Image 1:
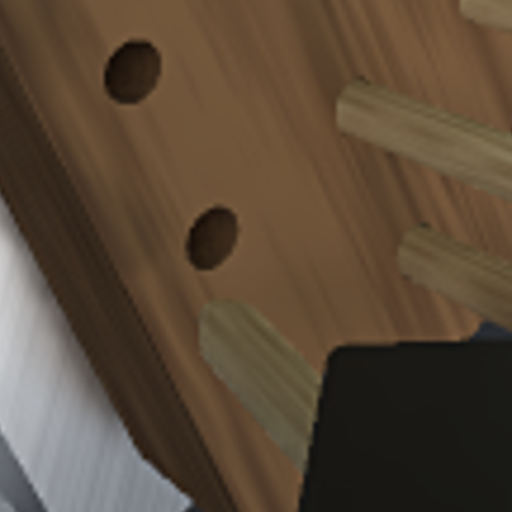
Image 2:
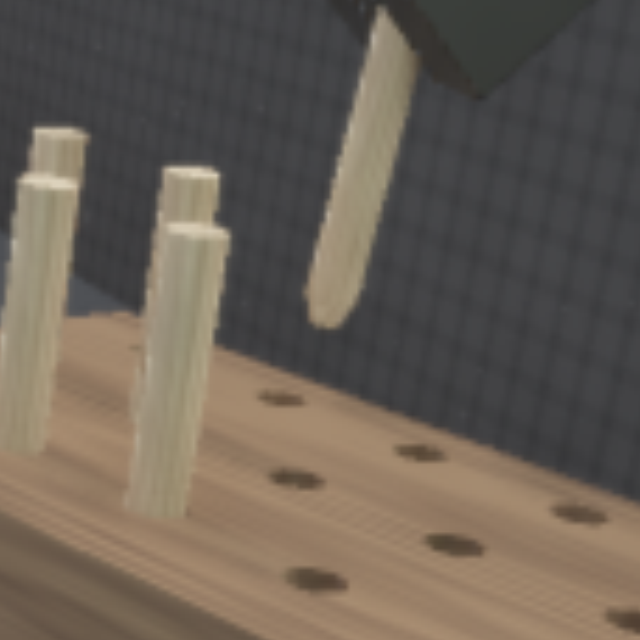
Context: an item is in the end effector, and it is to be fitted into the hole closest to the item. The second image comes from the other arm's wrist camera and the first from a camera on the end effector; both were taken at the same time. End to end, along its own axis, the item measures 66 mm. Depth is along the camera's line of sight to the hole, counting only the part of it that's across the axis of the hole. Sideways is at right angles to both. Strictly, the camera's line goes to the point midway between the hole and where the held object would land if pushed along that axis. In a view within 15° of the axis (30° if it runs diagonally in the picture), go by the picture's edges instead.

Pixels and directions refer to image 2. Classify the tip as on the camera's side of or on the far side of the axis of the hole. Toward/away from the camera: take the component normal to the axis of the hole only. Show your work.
Image 2: tip at [323, 325], hole at [280, 399]
Image 1: tip at [213, 315], hole at [212, 238]
Let g be the gap along the axis, d the offset away from image 2's camera, and s the offset to the right in image 2
s ≈ 4.5 mm
In image 2 it looks 12.0 mm out along the axis: 0.96 g + 0.27 d = 12.0
In image 1 it looks 7.1 mm across the axis (down is positive): 0.97 d + 0.22 s = 7.1
Solving: g = 10.7 mm, d = 6.3 mm
Answer: far side
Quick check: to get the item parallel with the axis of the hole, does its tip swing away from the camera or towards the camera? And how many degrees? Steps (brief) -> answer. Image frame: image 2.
If it were straight, the item would be seen about 76° from end-on
It's seen about 83° from end-on
Its back end leans 83 - 76 = 7° away from the camera, so its tip points towards the camera
Answer: 7° away
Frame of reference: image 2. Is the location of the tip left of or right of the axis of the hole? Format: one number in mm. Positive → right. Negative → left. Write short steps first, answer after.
Tip at [323, 325], hole at [280, 399]
Gap along the axis ≈ 10.7 mm
Pushed straight in, it lands at [311, 392]
Its miss has a component of 29.9 px right
Scale that way ≈ 6.71 px/mm
Offset = 29.9 / 6.71 = 4.5 mm
Answer: 4.5
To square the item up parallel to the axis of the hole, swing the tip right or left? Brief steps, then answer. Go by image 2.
Tip at [323, 325]
30 mm back along its center line: [375, 127]
If it were straight, that would be at [358, 126]
The difference has a component of 17.2 px right
At about 6.96 px/mm, that's 17.2 / 6.96 = 2.5 mm
Its back end leans asin(2.5 / 30) = 5° that way, so its tip points left
Answer: right
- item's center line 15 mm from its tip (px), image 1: [272, 380]
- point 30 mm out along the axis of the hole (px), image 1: [359, 324]
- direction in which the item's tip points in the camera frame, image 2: [-0.20, 0.94, 0.27]
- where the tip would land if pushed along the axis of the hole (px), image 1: [166, 284]
